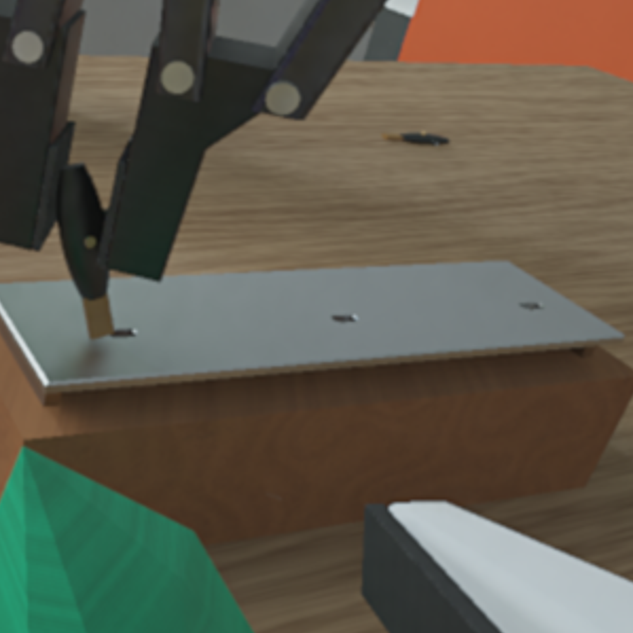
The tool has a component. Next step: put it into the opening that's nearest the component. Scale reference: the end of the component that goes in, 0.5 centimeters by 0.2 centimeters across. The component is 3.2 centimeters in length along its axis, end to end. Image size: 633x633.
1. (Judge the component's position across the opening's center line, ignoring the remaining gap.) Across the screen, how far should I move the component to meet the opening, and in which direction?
3.4 mm to the right
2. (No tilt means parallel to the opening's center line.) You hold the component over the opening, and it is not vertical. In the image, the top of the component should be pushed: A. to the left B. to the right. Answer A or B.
B
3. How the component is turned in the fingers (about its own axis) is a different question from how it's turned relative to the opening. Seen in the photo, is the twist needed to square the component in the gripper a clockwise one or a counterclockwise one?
It's a clockwise twist.
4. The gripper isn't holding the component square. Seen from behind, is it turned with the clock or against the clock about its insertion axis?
It's turned against the clock.
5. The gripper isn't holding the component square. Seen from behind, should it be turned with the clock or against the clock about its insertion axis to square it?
It should be turned with the clock.
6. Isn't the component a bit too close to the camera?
Yes
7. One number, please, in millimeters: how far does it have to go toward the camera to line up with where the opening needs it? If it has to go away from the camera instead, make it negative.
-4.6 mm
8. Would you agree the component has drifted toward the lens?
Yes
